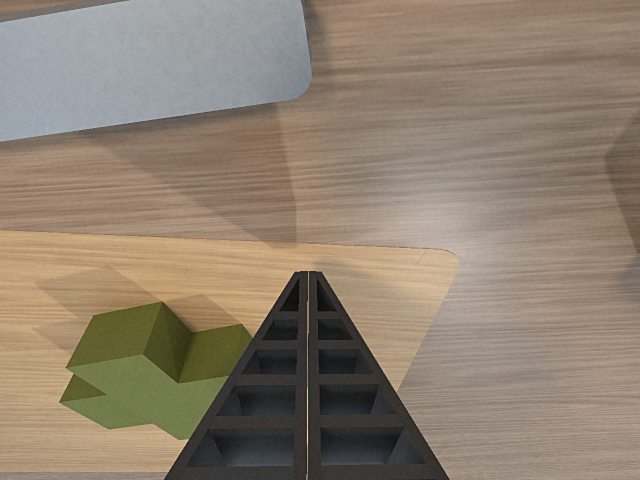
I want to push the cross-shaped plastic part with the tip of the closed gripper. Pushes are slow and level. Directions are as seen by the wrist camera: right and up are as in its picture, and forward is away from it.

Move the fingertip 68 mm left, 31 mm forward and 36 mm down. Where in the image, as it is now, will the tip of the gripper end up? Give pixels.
(132, 371)

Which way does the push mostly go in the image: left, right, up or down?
left

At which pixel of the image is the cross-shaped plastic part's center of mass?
(171, 379)

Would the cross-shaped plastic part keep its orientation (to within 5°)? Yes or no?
No
